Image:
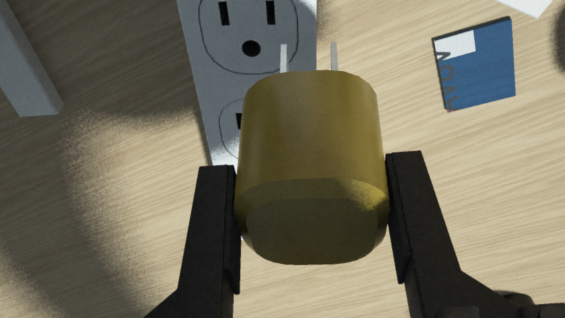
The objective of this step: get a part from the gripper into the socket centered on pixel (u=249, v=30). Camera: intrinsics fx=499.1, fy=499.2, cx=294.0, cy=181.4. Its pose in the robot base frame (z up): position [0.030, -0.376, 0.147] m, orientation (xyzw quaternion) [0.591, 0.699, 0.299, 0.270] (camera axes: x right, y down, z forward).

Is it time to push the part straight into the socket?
No. Swing the part's rear end 8° toward the camera, pivoting on its leading end. Shift the part 17.4 mm left and 2.5 mm toward the camera. Then guide it straight in.
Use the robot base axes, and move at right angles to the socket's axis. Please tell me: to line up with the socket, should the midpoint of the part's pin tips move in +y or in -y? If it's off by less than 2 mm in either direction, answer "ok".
-y
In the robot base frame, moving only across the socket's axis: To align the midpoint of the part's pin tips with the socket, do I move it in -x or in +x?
-x
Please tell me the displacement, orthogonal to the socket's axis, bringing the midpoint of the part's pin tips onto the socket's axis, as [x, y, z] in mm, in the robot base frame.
[-1.4, -17.5, 0.0]
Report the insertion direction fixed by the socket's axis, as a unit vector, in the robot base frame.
[0.00, 0.00, -1.00]
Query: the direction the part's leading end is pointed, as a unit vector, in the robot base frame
[-0.14, -0.04, -0.99]
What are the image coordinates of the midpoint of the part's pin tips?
(309, 66)
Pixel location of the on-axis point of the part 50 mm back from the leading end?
(312, 230)
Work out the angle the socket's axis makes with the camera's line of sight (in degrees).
31°
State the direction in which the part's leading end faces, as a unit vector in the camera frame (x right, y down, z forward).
[0.01, -0.83, 0.56]
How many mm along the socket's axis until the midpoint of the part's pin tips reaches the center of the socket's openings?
11.0 mm
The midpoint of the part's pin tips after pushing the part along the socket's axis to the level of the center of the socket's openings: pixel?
(310, 43)
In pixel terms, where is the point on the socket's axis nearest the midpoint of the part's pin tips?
(245, 52)
